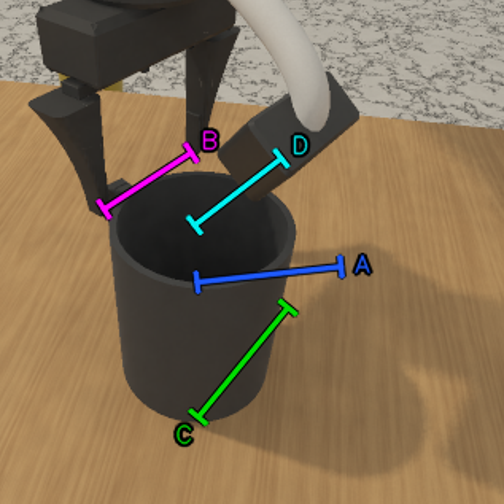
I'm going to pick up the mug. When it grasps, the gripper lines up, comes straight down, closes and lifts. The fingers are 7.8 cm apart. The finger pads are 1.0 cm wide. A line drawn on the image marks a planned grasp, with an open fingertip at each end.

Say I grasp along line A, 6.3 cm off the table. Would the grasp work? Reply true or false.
true
